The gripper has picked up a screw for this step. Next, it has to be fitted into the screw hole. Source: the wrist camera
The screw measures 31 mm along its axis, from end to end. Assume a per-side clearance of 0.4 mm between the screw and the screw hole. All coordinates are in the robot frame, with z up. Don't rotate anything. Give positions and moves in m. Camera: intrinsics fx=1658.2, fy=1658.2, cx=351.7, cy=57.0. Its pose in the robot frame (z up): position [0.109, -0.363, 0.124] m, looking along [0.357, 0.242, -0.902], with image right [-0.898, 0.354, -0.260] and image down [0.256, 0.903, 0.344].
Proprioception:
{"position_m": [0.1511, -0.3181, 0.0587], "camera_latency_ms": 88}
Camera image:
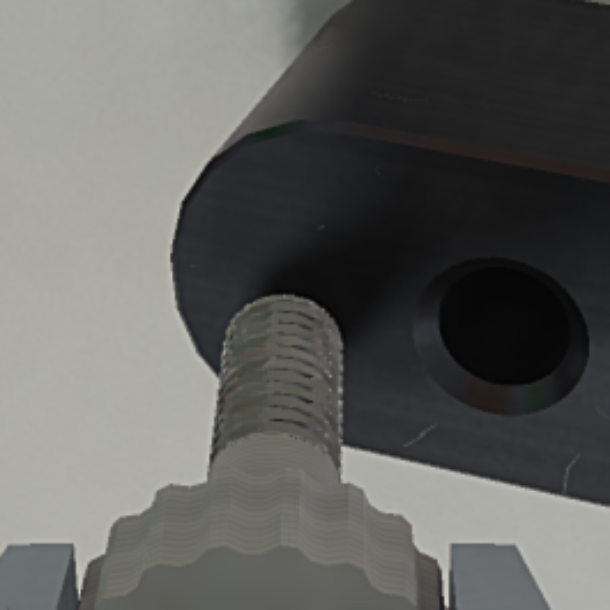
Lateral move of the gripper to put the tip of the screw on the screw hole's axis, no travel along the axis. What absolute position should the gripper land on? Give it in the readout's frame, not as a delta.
[0.1376, -0.3142, 0.0587]
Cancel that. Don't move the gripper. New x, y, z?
[0.1511, -0.3181, 0.0587]
